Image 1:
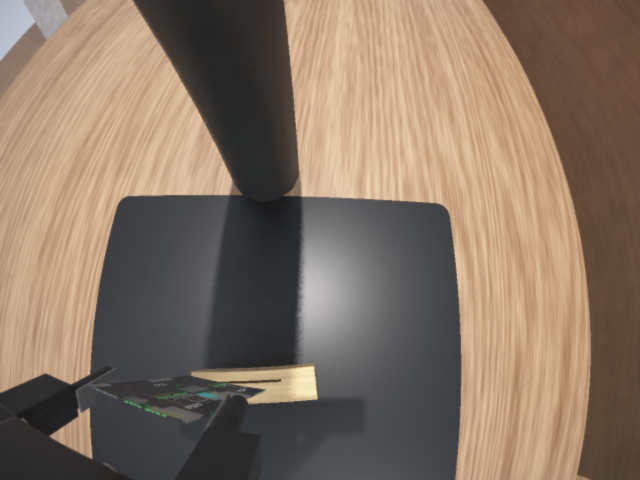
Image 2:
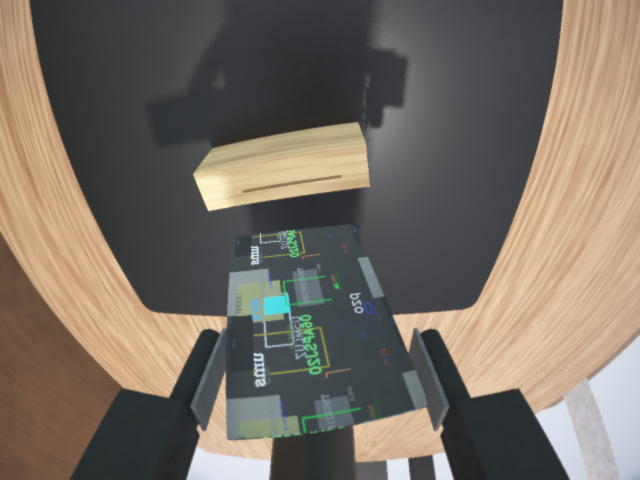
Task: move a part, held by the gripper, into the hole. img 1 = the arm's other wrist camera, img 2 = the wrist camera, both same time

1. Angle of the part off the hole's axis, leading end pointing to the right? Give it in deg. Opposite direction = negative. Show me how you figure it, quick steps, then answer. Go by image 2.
Leading end at [293, 230]
50 mm back along its center line: [310, 322]
If it were straight, that would be at [283, 326]
The difference has a component of 26.0 px to the right
At about 3.11 px/mm, that's 26.0 / 3.11 = 8.4 mm
Its back end leans asin(8.4 / 50) = 10° that way, so its leading end points to the left
Answer: -10

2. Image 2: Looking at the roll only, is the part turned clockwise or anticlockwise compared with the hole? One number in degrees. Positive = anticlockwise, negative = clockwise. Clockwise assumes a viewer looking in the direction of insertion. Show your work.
Across its leading end, its midline runs from [235, 236] to [349, 224]
Matched to the hole, that would run from [238, 244] to [349, 217]
So it's rolled about 9° clockwise
Answer: -9

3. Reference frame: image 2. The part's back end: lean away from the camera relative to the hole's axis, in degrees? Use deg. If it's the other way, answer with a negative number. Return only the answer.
-3

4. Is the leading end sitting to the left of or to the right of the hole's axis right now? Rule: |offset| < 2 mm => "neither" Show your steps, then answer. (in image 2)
Leading end at [293, 230], hole at [290, 184]
Gap along the axis ≈ 37.1 mm
Pushed straight in, it lands at [298, 188]
Its miss has a component of 8.5 px to the right
Scale that way ≈ 1.86 px/mm
Offset = 8.5 / 1.86 = 4.6 mm
Answer: Right
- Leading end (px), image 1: [225, 383]
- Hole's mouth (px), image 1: [244, 382]
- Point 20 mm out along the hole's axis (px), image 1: [237, 385]
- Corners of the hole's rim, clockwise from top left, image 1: [209, 381], [280, 379], [280, 381], [210, 383]
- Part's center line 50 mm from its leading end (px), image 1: [180, 393]
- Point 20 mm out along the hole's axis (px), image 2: [287, 204]
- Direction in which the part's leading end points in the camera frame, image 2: [-0.17, -0.61, 0.78]
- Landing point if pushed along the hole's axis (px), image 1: [239, 377]

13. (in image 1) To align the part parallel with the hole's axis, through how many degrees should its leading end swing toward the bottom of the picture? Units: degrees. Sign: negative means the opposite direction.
+1
